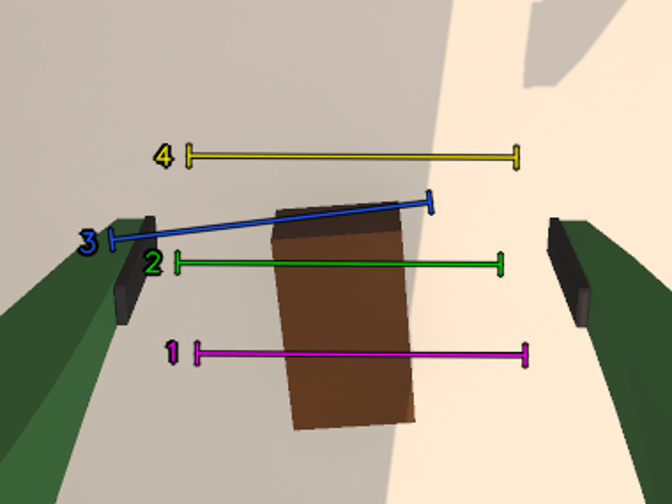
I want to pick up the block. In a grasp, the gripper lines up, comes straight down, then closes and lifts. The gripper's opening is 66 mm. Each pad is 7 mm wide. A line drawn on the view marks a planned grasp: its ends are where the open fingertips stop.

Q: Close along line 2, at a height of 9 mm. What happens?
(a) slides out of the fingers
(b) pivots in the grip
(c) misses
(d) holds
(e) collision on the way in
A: d
